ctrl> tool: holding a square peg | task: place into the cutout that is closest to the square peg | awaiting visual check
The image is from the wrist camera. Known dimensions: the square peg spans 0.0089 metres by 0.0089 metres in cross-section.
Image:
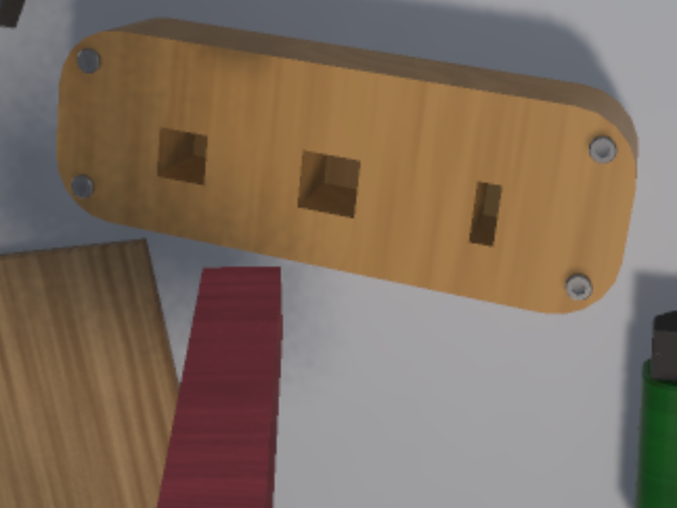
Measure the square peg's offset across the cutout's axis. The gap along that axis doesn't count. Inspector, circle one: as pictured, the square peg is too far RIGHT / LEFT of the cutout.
Right
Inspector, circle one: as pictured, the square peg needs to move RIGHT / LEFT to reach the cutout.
Left
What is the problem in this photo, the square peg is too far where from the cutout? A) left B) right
B
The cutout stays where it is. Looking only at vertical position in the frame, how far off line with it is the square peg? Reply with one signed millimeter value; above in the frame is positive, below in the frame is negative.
-1.7 mm
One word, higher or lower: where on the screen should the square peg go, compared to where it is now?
higher
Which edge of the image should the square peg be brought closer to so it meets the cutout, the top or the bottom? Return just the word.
top
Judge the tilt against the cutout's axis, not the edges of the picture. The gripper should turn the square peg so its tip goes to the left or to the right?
So the tip goes to the right.
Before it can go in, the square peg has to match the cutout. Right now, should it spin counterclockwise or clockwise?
clockwise
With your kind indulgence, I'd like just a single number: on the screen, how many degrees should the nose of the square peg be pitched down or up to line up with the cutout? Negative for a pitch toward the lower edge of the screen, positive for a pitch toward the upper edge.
-11°
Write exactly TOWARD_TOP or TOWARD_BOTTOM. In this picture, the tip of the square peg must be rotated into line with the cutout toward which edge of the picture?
TOWARD_BOTTOM
